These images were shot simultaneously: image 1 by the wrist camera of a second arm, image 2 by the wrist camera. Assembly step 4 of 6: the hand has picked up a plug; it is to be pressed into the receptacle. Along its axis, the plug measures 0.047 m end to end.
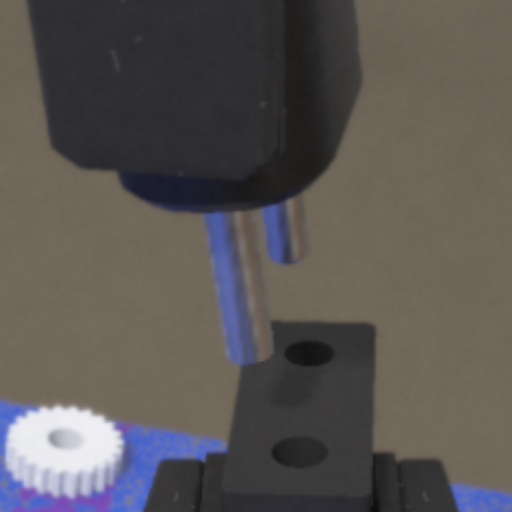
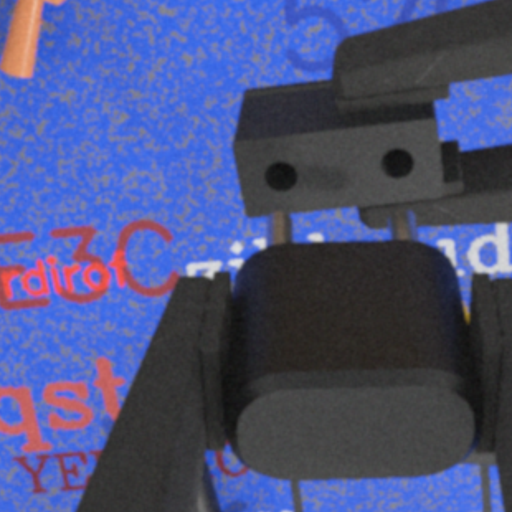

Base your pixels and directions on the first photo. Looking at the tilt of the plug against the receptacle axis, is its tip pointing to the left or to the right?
right
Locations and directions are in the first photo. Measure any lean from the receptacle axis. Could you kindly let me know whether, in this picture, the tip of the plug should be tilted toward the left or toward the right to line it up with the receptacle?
The tip should be tilted toward the left.
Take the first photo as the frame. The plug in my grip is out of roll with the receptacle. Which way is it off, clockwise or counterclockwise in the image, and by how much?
Clockwise, by 7°.
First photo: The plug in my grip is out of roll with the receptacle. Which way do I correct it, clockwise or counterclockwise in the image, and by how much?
Counterclockwise, by 7°.
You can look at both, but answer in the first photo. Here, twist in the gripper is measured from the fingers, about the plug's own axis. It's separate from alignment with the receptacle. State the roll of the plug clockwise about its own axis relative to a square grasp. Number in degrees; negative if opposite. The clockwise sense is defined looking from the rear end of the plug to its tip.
0
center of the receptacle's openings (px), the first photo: (304, 400)
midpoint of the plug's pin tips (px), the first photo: (271, 303)
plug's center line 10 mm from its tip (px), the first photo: (258, 210)
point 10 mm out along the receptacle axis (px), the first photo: (304, 312)
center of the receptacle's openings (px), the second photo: (338, 170)
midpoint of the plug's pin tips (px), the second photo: (340, 220)
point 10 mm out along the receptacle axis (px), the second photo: (338, 198)
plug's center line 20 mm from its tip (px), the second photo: (346, 300)
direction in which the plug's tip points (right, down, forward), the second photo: [-0.04, -0.63, 0.77]
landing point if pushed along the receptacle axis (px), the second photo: (341, 188)
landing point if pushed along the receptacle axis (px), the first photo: (272, 399)
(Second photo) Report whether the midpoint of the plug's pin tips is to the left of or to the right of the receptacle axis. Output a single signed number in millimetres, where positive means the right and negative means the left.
+0.5
